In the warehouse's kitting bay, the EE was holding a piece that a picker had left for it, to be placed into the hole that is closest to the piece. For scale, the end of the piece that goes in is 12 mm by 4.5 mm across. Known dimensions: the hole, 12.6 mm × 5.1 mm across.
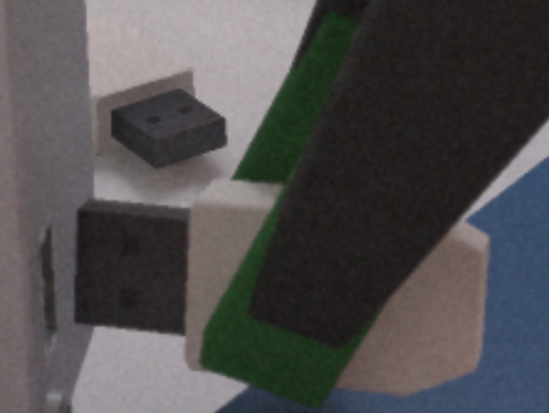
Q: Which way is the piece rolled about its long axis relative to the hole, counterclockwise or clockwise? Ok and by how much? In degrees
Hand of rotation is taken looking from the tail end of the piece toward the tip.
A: 15° clockwise
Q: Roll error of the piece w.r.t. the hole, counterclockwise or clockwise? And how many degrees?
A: 15° clockwise
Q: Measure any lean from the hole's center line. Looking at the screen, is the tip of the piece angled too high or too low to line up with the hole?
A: Too high
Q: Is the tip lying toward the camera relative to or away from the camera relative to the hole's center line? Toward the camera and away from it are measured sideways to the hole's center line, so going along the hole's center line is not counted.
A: away
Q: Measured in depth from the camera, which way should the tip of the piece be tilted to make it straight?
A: Toward the camera
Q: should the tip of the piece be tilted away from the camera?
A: no
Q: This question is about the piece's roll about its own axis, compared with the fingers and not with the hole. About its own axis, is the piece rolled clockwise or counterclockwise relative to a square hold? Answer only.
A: clockwise
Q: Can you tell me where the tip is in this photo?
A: (80, 260)
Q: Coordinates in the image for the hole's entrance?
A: (48, 289)
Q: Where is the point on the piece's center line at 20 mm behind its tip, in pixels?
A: (278, 281)
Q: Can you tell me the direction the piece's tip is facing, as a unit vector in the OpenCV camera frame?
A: [-0.95, -0.09, 0.30]
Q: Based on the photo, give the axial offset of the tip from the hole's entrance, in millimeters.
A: 2
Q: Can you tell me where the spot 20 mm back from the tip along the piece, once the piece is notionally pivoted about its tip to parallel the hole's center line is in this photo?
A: (281, 272)
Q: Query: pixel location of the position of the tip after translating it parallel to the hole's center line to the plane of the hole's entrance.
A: (57, 259)
